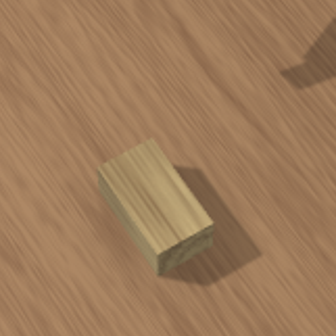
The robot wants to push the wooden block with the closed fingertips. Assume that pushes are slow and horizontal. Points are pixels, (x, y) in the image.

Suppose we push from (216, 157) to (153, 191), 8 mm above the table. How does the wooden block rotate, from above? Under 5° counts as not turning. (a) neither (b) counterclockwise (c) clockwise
b
